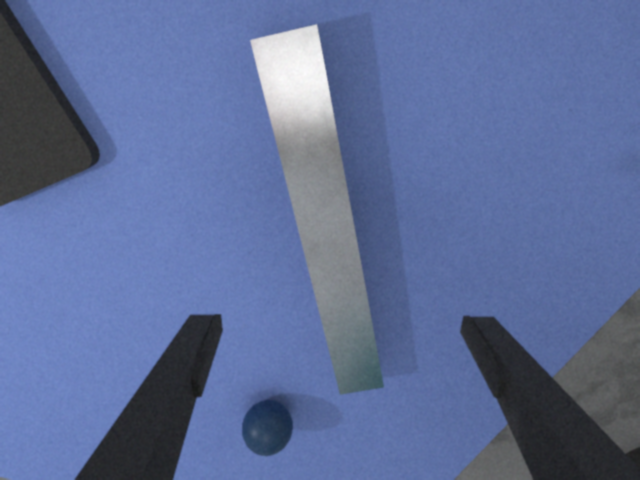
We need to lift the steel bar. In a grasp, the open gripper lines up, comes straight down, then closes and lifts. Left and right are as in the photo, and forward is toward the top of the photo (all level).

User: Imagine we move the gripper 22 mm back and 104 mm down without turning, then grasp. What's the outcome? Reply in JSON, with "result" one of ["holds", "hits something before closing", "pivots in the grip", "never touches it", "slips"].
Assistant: {"result": "holds"}

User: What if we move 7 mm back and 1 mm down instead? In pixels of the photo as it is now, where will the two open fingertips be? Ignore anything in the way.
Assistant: (225, 338) and (456, 340)
